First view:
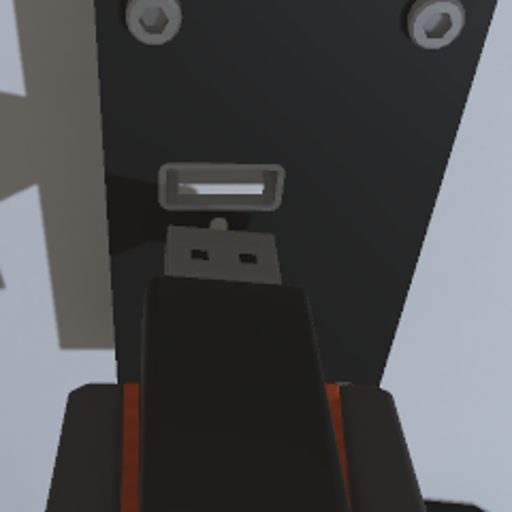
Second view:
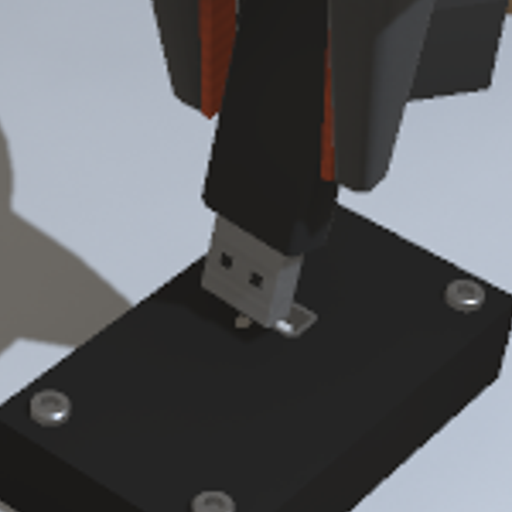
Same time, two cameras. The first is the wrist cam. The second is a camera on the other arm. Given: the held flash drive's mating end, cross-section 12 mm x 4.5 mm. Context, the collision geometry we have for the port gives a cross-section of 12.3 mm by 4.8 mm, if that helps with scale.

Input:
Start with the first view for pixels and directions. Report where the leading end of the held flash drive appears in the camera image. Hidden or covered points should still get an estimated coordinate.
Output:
(218, 246)
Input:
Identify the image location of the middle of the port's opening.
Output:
(221, 187)
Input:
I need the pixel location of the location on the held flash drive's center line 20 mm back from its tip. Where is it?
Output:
(228, 357)
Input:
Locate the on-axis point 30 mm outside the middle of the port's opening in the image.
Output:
(233, 397)
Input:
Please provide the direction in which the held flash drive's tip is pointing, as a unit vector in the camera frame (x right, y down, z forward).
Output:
[-0.03, -0.72, 0.70]
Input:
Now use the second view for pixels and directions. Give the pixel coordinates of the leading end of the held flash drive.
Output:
(243, 302)
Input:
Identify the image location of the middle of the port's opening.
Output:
(265, 305)
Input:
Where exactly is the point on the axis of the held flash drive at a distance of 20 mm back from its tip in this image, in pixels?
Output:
(275, 168)
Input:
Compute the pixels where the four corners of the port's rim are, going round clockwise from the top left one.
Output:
(219, 293), (240, 277), (312, 317), (291, 334)
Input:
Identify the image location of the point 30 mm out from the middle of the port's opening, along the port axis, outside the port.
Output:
(291, 116)
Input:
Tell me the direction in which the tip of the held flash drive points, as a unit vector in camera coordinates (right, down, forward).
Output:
[-0.16, 0.73, 0.66]
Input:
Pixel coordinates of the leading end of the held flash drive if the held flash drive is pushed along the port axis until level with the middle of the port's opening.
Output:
(241, 323)
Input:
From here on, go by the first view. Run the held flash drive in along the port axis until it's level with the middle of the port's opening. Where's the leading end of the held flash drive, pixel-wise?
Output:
(217, 225)
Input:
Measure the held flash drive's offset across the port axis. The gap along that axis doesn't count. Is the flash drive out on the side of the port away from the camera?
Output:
Yes
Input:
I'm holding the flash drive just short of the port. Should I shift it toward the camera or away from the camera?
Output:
I should shift it toward the camera.
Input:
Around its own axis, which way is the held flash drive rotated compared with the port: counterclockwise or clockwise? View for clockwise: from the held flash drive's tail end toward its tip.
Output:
clockwise
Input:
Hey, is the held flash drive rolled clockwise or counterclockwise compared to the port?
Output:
clockwise
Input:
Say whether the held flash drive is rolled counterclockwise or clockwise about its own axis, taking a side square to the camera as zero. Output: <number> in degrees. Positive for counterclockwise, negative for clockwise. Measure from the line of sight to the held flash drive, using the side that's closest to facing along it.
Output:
-12
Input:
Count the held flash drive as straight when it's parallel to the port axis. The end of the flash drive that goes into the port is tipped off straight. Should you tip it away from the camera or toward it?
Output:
toward
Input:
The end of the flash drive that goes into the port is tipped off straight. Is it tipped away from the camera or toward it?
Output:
away
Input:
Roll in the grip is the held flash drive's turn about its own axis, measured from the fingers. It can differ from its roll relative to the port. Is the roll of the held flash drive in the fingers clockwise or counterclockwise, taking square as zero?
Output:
clockwise
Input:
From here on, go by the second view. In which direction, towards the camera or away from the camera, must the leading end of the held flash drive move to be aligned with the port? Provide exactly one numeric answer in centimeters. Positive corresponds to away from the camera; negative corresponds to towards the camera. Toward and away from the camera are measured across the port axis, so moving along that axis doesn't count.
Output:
0.44
